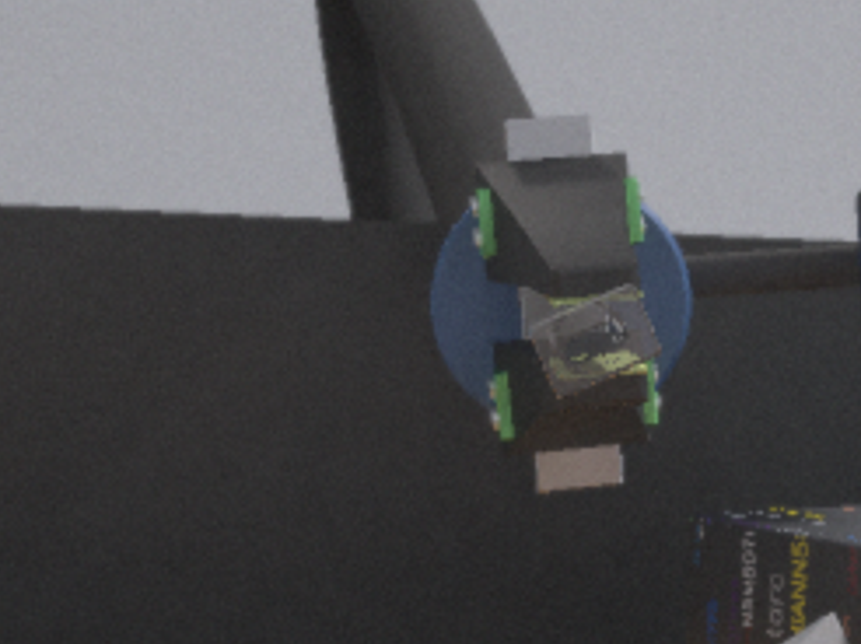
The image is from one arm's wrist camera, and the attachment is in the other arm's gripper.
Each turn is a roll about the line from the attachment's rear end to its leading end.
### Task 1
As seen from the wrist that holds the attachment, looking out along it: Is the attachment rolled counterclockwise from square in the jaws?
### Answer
no

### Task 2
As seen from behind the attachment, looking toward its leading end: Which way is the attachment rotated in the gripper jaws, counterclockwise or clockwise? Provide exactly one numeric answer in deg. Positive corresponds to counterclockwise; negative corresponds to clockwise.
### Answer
-18
